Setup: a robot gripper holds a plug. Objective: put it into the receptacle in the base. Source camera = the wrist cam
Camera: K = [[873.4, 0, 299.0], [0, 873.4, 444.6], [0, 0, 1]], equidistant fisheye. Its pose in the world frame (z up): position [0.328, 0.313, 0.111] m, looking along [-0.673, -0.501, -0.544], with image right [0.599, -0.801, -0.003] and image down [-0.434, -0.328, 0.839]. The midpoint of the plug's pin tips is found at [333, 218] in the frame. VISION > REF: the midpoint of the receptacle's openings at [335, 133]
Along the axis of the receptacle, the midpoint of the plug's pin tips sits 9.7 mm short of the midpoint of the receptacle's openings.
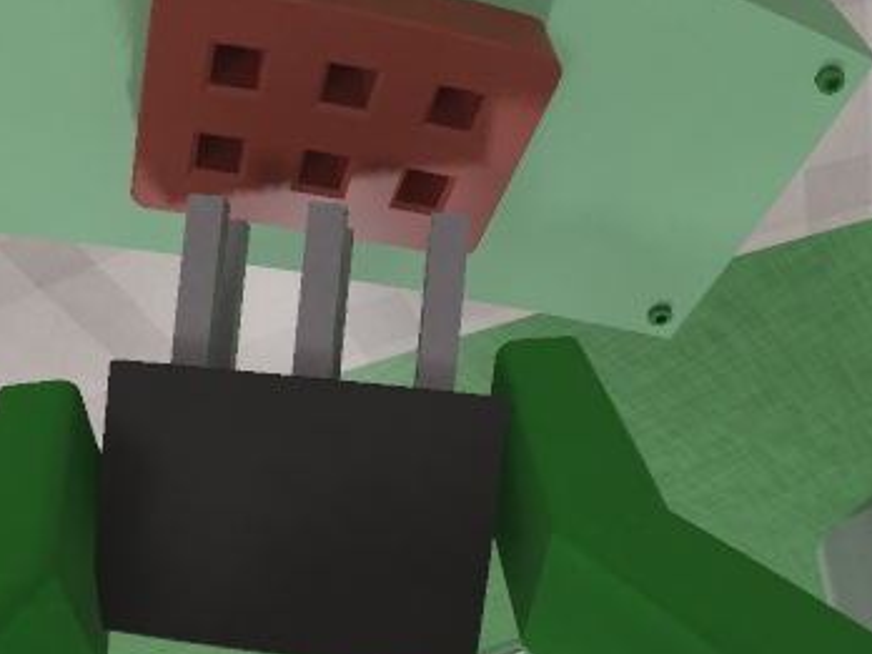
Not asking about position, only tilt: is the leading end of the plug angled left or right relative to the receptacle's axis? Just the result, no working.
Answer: right

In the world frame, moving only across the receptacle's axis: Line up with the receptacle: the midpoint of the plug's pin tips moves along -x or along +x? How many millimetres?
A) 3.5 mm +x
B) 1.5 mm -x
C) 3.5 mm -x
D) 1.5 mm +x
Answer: A

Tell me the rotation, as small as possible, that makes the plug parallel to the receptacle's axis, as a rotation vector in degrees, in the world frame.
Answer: [-17, 33, 0]

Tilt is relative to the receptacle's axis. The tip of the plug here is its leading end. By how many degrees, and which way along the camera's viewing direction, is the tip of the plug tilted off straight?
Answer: 36.5° toward the camera

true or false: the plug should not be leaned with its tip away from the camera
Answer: false

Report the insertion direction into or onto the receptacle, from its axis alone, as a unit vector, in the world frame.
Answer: [0.00, 0.00, -1.00]

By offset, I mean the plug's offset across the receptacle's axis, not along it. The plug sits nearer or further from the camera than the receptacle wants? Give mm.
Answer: Further, 4.0 mm.

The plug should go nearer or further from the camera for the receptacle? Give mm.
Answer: Nearer, 4.0 mm.

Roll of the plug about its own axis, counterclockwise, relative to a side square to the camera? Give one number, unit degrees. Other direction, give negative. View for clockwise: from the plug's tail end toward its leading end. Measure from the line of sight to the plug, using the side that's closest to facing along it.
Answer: 5.3

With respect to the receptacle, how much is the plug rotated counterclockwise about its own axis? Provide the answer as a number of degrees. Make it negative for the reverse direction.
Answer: 16.5

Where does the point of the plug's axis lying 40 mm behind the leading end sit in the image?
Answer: [296, 593]

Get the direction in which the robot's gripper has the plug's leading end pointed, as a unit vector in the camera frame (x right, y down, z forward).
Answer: [0.10, -0.99, -0.07]

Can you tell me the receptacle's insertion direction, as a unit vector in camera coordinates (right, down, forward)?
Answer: [0.00, -0.84, 0.54]

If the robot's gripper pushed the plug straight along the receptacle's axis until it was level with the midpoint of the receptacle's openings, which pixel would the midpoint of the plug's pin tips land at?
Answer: [331, 162]

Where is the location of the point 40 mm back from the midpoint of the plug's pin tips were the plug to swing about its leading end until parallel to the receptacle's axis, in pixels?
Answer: [343, 569]
